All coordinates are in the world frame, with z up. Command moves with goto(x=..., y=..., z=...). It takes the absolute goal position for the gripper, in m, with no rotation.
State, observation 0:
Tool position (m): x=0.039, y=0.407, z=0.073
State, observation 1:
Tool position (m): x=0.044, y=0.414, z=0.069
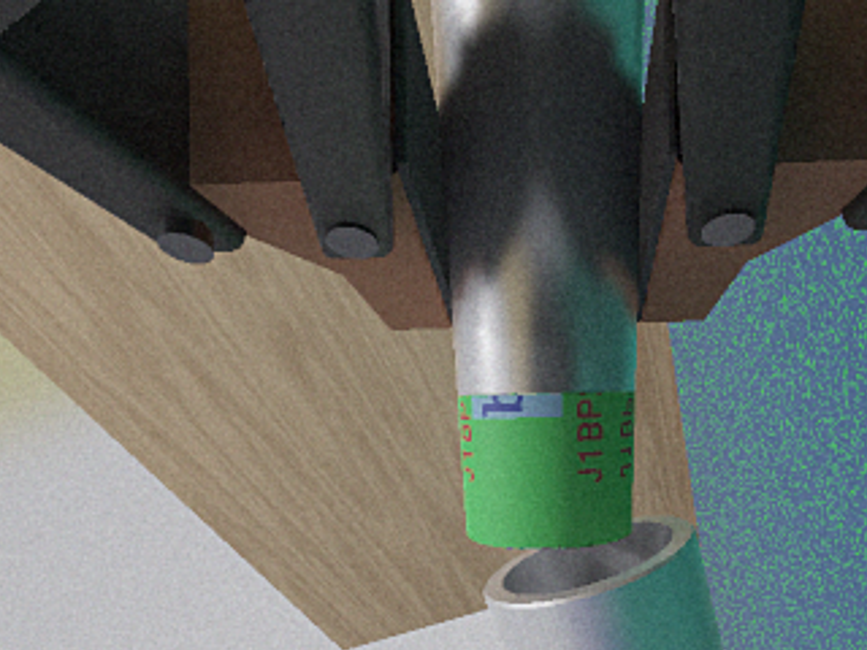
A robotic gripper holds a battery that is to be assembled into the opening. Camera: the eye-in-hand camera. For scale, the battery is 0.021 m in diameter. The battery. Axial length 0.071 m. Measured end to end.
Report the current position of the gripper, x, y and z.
x=0.044, y=0.414, z=0.069

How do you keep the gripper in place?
goto(x=0.044, y=0.414, z=0.069)

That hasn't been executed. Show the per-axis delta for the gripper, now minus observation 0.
x=0.005, y=0.007, z=-0.004
